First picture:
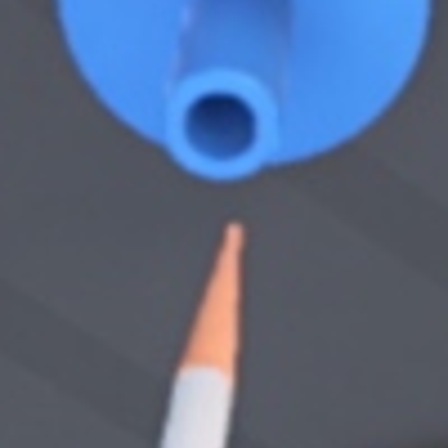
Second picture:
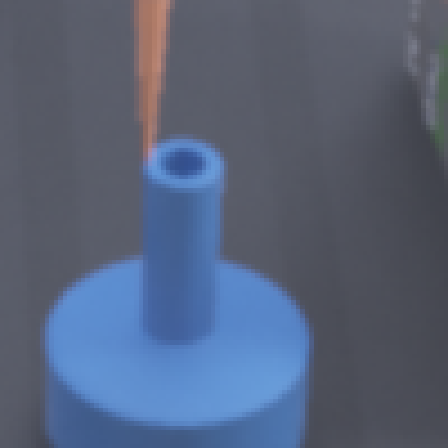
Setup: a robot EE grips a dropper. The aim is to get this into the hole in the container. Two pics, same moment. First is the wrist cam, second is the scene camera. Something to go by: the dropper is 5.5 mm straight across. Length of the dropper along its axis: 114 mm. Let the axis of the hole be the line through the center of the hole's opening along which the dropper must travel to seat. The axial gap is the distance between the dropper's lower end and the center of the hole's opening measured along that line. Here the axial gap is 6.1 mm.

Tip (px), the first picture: (234, 228)
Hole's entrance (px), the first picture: (220, 126)
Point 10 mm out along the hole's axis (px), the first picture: (213, 164)
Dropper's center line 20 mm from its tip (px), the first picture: (218, 313)
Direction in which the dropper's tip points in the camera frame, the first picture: [0.03, -0.48, 0.87]
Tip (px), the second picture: (147, 161)
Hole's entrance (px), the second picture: (183, 163)
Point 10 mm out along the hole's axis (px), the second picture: (184, 117)
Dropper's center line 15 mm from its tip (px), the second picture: (149, 89)
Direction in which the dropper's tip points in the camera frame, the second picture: [-0.03, 0.75, 0.66]
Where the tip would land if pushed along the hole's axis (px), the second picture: (146, 189)
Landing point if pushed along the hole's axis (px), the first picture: (238, 204)
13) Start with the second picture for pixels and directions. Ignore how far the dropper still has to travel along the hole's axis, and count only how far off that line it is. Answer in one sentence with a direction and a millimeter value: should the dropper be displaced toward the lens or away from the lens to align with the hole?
It should be displaced 7.8 mm away from the lens.
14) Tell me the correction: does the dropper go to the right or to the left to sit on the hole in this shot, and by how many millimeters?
To the right, 6.2 millimeters
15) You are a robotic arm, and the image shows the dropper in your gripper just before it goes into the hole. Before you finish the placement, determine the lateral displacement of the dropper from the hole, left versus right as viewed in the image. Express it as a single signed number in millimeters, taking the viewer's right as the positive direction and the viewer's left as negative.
-6.2 mm
